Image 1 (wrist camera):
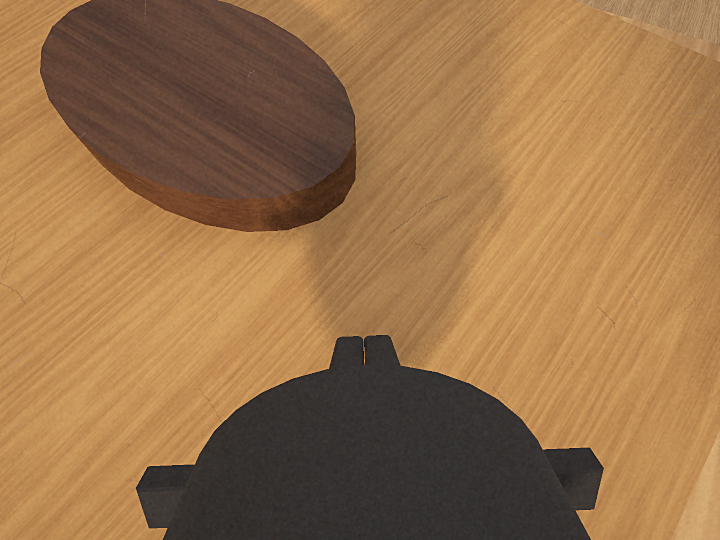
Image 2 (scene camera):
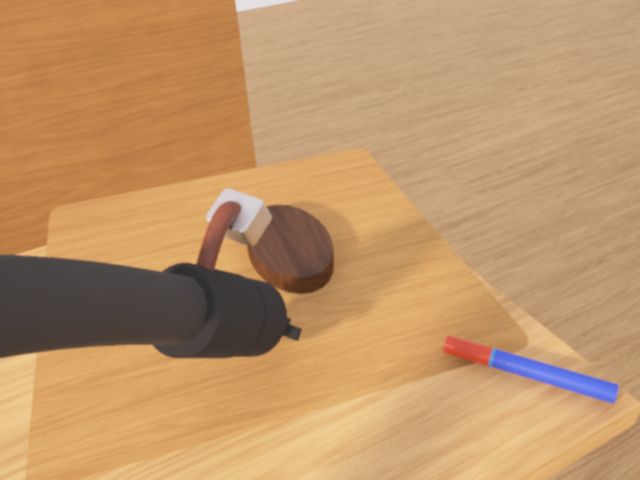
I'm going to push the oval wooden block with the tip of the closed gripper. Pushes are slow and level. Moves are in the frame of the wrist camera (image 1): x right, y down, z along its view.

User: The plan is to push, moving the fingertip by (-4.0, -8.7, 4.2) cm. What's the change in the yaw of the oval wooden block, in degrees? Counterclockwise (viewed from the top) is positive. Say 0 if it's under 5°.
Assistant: 11

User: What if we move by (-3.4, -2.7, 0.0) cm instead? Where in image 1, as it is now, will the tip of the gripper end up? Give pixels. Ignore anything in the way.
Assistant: (249, 261)

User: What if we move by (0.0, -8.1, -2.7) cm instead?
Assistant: (365, 25)
